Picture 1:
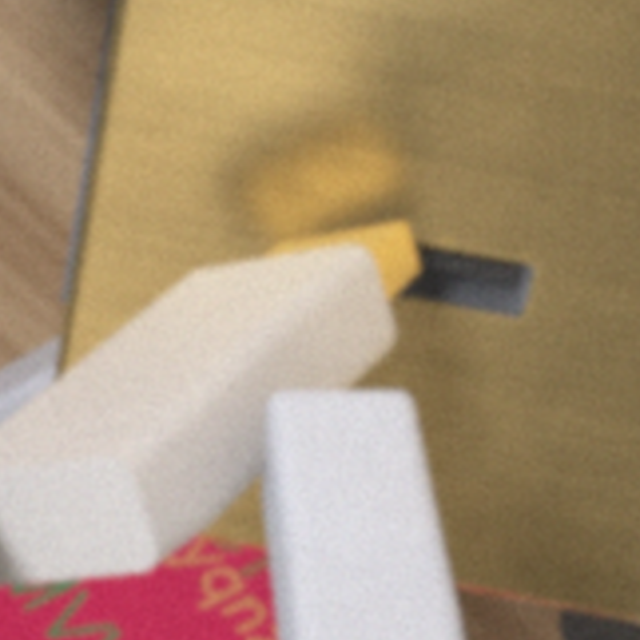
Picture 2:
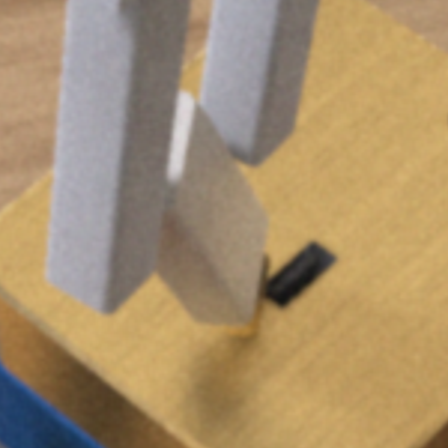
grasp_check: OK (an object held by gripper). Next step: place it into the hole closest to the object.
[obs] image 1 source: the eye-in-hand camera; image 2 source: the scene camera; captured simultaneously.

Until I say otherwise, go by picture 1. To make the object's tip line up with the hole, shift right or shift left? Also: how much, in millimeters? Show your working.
Tip at (350, 256), hole at (454, 278)
Gap along the axis ≈ 2.3 mm
Pushed straight in, it lands at (351, 243)
Its miss has a component of 104.4 px left
Scale that way ≈ 11.98 px/mm
Offset = 104.4 / 11.98 = 8.7 mm
Answer: Right, 8.7 mm

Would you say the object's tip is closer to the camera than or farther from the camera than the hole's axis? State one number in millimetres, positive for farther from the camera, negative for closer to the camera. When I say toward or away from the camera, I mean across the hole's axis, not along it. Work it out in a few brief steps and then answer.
Picture 1: tip at (350, 256), hole at (454, 278)
Picture 2: tip at (249, 296), hole at (298, 274)
Let g be the gap along the axis, d the offset away from picture 1's camera, and s the offset to the right in picture 1
s ≈ -8.7 mm
In picture 1 it looks -2.0 mm out along the axis: 0.46 g + 0.89 d + 0.04 s = -2.0
In picture 2 it looks -3.8 mm out along the axis: 0.6 g - 0.35 d + 0.72 s = -3.8
Solving: g = 2.3 mm, d = -3.1 mm
Answer: -3.1

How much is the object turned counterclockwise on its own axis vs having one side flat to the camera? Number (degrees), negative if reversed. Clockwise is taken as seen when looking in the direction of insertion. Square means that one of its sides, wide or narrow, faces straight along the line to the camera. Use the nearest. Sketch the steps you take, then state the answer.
Across its tip, its midline runs from (342, 231) to (357, 281)
Square to the camera, that would run from (332, 236) to (368, 276)
So it's rolled about 28° clockwise
Answer: -28

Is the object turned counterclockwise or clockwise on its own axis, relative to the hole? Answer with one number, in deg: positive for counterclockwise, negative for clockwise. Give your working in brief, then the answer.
Across its tip, its midline runs from (342, 231) to (357, 281)
Matched to the hole, that would run from (355, 232) to (344, 280)
So it's rolled about 30° counterclockwise
Answer: 30

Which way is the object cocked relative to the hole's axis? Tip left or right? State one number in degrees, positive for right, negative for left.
21

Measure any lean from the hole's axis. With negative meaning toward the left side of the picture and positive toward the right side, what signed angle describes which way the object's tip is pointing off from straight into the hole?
+21°

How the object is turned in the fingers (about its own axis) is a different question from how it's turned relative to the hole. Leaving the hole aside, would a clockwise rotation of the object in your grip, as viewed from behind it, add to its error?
No

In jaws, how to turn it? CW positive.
+21°

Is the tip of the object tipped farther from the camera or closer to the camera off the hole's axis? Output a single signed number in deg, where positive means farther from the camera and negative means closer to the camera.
5

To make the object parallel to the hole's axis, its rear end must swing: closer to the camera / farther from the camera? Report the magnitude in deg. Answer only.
Farther, 5°
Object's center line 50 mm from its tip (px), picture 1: (64, 507)
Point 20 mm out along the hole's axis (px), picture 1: (455, 397)
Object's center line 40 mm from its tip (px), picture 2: (178, 190)
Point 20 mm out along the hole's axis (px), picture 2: (306, 188)
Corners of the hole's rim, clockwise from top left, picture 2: (255, 290), (313, 239), (340, 259), (282, 310)
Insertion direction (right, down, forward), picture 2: [-0.02, 0.61, 0.79]
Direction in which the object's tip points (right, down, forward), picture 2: [0.24, 0.36, 0.90]
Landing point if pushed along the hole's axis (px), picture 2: (249, 306)

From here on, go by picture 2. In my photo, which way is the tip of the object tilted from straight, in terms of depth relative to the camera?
Away from the camera

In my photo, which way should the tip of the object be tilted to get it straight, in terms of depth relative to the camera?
Toward the camera
